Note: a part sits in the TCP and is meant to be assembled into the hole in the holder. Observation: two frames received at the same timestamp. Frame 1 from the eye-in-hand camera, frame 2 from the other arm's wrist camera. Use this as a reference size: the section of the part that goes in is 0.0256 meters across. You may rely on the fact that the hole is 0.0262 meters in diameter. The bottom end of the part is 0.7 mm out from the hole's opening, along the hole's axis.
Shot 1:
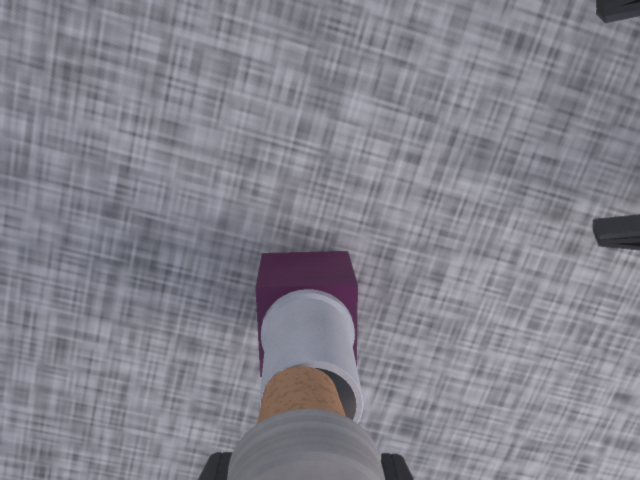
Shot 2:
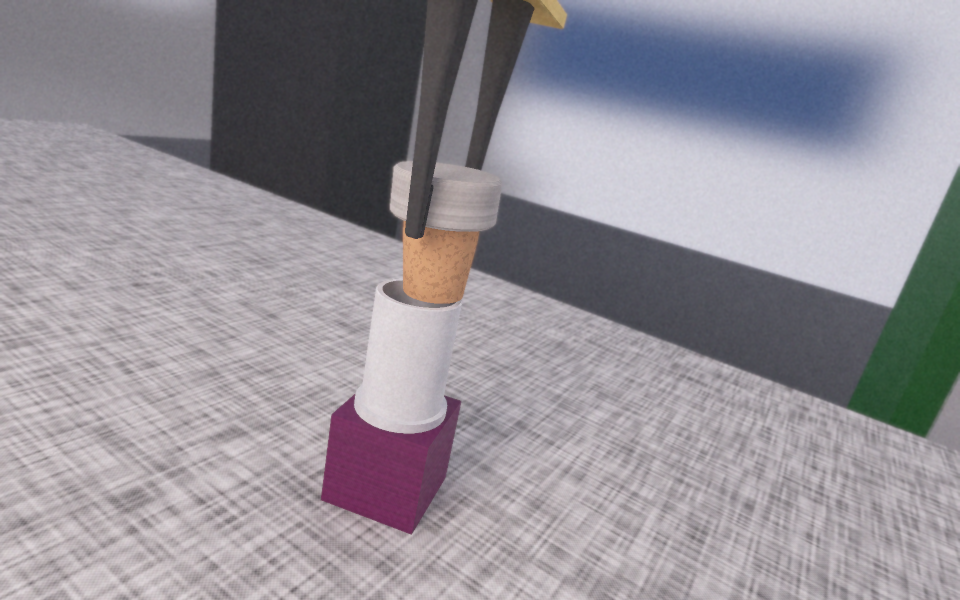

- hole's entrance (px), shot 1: (311, 407)
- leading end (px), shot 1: (300, 397)
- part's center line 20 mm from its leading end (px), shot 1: (303, 447)
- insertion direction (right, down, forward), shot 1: [-0.04, -0.31, 0.95]
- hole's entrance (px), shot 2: (419, 293)
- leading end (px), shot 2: (433, 292)
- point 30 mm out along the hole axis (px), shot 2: (434, 209)
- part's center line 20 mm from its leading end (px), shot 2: (440, 237)
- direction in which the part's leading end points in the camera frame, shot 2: [-0.15, 0.93, 0.35]
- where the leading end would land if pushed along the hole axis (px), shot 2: (433, 293)
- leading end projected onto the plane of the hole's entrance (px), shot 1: (300, 396)
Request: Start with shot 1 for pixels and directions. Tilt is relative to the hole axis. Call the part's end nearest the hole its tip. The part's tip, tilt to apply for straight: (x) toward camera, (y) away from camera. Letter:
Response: y
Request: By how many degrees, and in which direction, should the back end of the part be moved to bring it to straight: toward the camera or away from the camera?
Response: 2°, toward the camera
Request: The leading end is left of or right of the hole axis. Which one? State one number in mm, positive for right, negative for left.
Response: -3.2
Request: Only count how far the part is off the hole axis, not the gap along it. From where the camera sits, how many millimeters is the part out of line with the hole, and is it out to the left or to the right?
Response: 3.2 mm, to the left
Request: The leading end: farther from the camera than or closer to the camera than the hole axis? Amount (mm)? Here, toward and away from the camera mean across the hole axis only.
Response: 3.8 mm closer
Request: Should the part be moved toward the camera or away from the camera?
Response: away from the camera
